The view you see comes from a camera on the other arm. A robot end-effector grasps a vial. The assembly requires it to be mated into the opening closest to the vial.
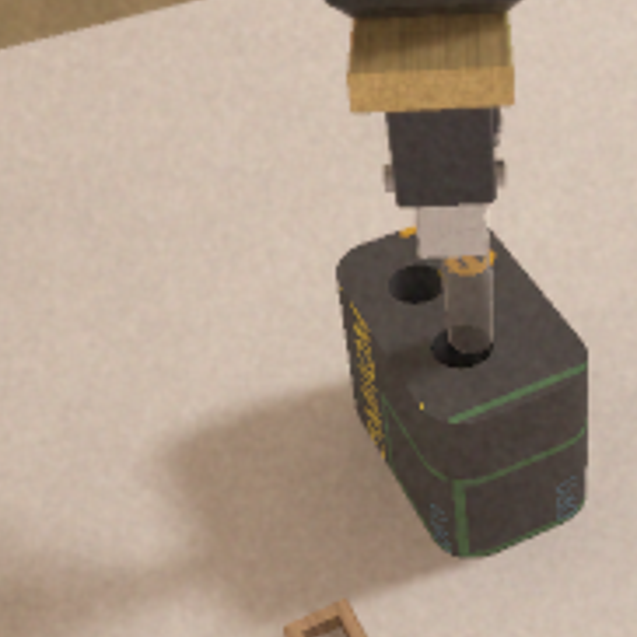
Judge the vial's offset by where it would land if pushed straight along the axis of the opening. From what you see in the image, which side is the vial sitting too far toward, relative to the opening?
The right
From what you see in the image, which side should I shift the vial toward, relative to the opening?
The left
